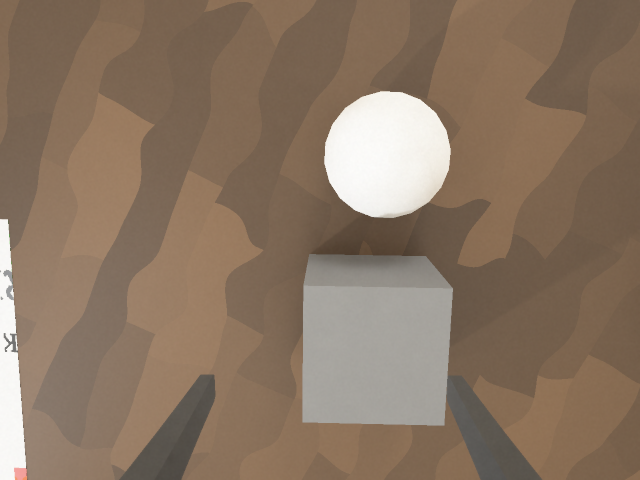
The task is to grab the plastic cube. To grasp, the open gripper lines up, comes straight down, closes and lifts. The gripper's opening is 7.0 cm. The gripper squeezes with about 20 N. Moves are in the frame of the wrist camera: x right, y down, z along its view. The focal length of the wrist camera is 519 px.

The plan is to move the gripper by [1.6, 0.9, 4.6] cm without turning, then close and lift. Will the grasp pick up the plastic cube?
No.

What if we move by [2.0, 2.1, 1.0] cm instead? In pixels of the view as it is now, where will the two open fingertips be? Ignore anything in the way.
[283, 442] and [502, 443]

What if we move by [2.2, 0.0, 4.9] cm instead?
[294, 351] and [471, 352]

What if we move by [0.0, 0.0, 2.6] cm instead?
[229, 364] and [428, 365]
